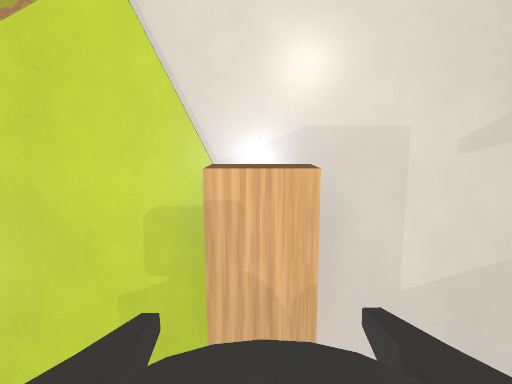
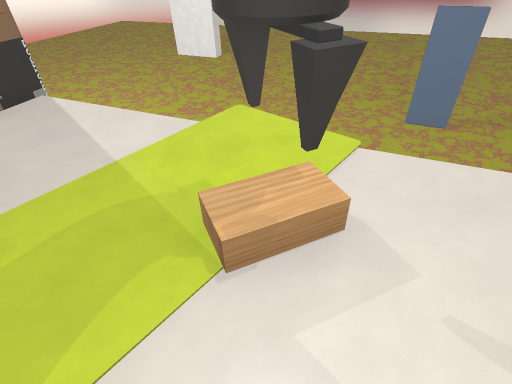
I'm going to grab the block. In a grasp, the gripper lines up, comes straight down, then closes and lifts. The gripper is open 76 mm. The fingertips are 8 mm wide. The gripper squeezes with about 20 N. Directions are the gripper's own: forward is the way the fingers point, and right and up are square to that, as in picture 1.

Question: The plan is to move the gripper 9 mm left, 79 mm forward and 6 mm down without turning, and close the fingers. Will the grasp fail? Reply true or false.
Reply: true

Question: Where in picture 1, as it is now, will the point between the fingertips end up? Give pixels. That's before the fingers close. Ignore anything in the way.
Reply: (245, 260)

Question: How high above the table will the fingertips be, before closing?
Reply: 21 mm

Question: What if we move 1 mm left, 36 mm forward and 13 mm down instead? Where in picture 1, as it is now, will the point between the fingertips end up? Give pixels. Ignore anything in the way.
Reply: (258, 305)
